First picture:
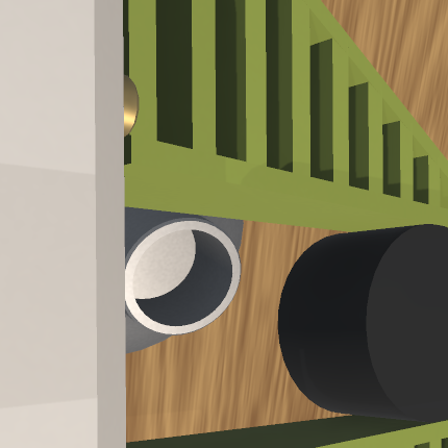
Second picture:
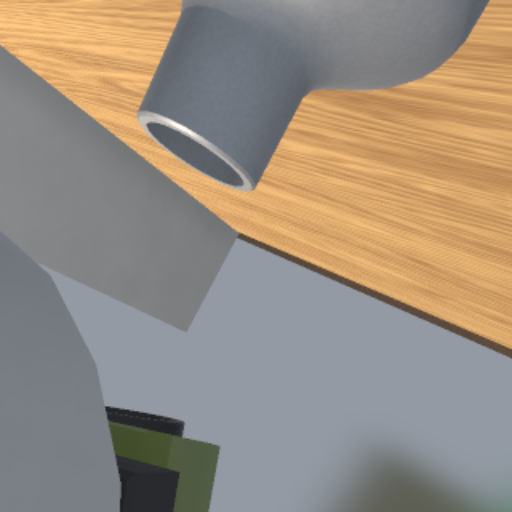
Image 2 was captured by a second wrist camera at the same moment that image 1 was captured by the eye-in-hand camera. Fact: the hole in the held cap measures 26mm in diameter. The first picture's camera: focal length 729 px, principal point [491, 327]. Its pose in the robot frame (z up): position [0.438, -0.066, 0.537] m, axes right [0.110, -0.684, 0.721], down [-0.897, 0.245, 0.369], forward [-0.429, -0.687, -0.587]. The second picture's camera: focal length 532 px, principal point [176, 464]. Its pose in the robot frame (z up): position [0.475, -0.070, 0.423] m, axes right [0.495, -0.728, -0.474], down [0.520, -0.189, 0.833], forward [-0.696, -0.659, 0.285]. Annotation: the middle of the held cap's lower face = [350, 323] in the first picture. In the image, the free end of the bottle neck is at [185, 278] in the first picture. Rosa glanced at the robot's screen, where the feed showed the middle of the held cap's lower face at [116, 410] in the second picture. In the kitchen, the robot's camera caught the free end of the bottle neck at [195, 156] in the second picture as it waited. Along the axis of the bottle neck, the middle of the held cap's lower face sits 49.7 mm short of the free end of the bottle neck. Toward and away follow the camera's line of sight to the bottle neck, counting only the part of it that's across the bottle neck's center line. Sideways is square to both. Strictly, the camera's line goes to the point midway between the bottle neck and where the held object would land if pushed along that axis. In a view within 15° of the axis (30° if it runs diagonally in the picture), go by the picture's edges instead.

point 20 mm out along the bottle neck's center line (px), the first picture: [235, 313]
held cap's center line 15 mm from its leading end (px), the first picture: [419, 323]
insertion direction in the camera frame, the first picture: [-0.72, -0.37, 0.59]
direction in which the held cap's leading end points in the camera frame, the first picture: [-0.81, 0.00, 0.59]
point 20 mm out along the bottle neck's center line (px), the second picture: [147, 256]
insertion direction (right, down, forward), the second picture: [0.47, -0.83, -0.28]
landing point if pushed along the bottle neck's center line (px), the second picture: [237, 174]
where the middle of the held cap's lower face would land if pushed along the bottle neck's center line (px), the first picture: [201, 233]

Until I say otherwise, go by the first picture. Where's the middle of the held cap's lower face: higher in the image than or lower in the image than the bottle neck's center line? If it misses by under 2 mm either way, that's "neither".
higher

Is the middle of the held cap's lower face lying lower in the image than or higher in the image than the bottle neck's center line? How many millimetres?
higher, 9 mm

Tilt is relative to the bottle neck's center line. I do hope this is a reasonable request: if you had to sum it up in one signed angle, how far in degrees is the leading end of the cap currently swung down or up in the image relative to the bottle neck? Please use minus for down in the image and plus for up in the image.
-21°
